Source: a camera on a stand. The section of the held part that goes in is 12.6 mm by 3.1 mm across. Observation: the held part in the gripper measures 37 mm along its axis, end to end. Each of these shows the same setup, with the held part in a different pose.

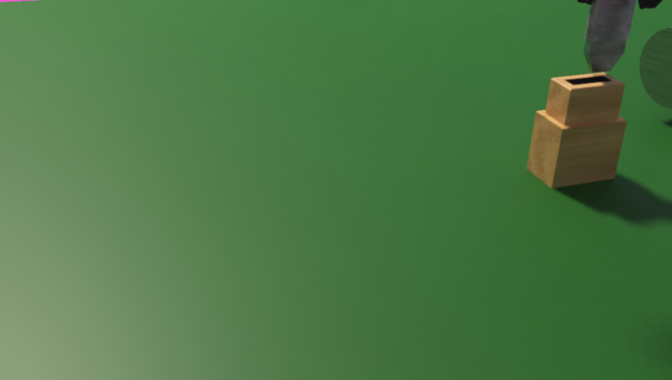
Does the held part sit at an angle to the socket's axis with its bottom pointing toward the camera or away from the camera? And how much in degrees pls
0 degrees
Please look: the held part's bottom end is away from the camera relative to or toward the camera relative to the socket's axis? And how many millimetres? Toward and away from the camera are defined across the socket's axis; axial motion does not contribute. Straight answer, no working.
Away, 7.1 mm
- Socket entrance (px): (588, 80)
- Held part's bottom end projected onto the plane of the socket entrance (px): (599, 74)
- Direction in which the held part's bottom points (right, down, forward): [-0.04, 0.89, 0.46]

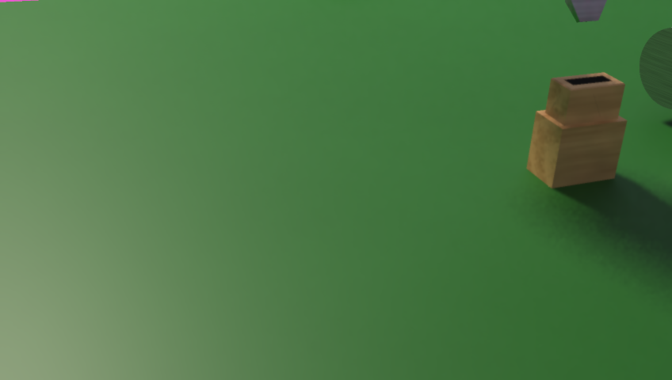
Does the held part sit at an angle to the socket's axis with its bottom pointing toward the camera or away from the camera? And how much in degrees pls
Toward, 17 degrees
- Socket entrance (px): (588, 80)
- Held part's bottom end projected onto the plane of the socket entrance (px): (576, 79)
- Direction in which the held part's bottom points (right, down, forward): [0.09, 0.99, 0.14]

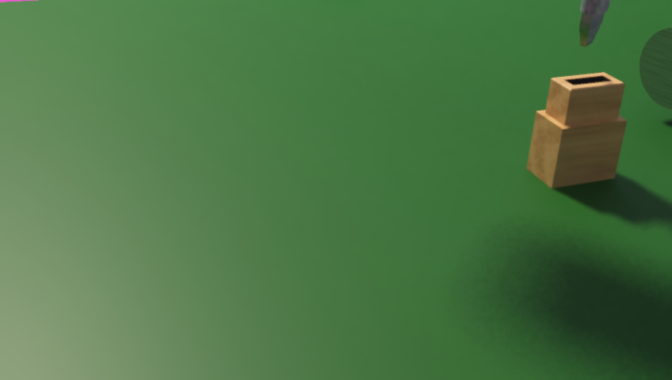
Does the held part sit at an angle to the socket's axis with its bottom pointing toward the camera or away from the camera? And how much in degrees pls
Toward, 2 degrees
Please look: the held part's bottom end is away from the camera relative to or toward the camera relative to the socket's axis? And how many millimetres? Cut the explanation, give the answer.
Away, 2.8 mm
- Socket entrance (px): (588, 80)
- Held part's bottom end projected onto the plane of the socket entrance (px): (580, 76)
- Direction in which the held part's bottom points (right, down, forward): [-0.08, 0.89, 0.45]

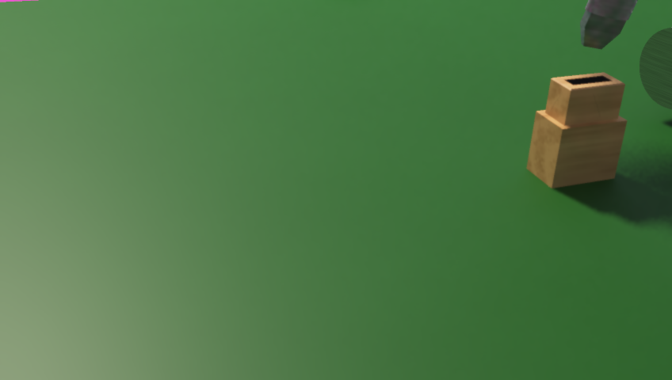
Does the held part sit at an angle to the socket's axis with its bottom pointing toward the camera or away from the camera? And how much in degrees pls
0 degrees
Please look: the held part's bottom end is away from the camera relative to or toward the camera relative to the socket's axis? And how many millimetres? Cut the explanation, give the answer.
Away, 1.3 mm
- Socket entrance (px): (588, 80)
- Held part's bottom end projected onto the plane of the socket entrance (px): (585, 78)
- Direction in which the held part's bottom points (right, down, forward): [-0.27, 0.81, 0.52]
